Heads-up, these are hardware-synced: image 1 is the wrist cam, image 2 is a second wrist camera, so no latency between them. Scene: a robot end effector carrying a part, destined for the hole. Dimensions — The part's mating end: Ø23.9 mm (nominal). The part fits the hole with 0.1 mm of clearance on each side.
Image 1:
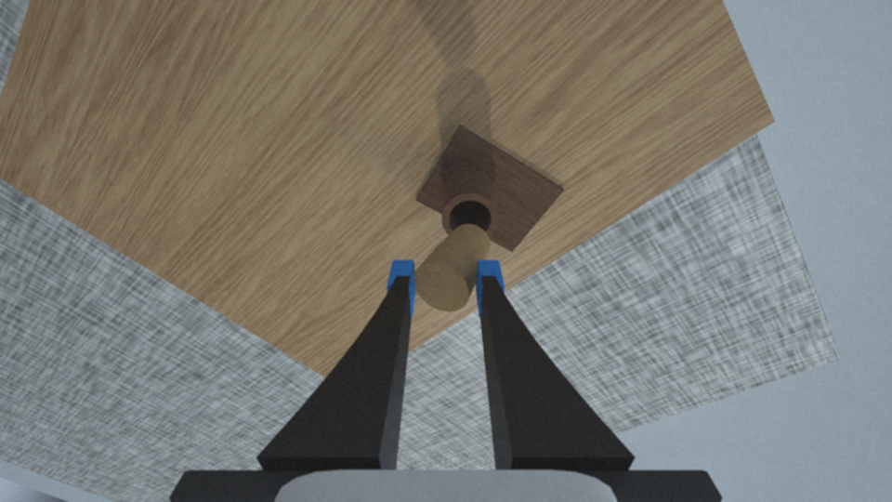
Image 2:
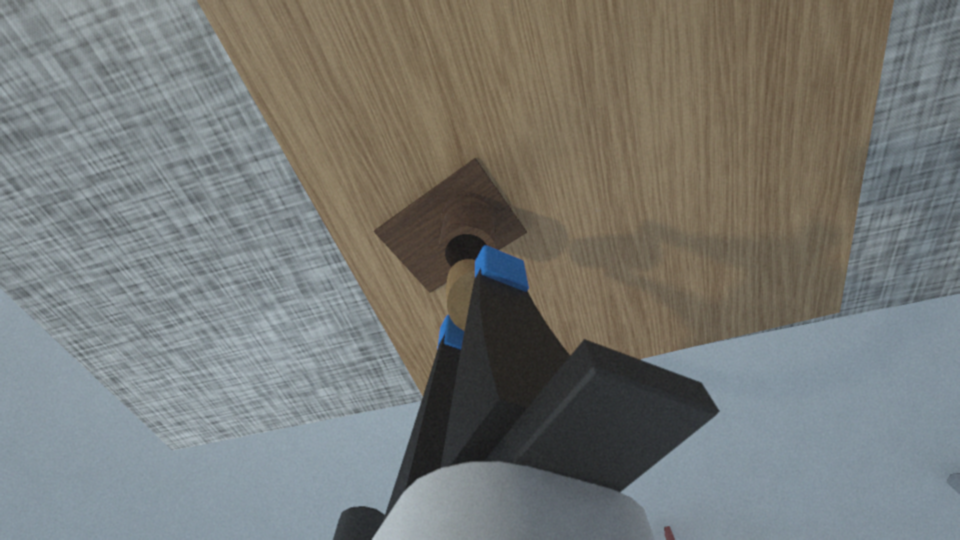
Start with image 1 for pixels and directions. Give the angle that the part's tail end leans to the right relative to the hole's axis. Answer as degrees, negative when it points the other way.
-20
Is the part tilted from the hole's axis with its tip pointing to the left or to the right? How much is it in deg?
20° right
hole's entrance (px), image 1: (469, 219)
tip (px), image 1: (471, 241)
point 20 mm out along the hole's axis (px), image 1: (470, 238)
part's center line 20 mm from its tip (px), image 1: (456, 263)
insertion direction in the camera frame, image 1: [0.05, -0.54, 0.84]
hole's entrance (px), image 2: (467, 254)
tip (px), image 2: (468, 279)
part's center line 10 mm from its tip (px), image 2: (470, 284)
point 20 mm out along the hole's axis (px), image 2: (466, 272)
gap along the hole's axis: 25.8 mm
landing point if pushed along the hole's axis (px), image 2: (469, 255)
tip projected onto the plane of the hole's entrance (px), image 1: (470, 217)
